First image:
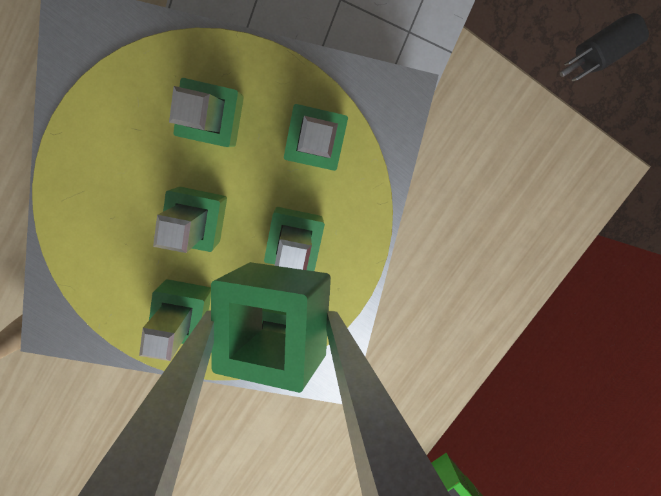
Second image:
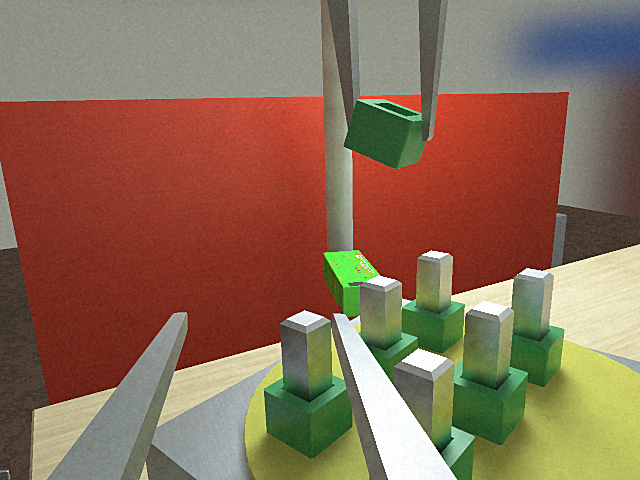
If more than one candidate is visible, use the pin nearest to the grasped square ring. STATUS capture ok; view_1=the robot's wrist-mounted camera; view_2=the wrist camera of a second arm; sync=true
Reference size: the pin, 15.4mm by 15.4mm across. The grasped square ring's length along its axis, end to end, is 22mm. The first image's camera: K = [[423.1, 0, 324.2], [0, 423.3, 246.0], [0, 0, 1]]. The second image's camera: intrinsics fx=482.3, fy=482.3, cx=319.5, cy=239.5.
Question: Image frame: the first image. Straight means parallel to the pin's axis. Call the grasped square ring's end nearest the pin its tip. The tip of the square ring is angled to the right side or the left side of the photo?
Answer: It is angled to the right side.
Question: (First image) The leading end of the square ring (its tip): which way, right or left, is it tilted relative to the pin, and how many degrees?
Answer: Right, 20.0°
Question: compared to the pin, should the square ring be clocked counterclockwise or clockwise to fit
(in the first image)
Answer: clockwise
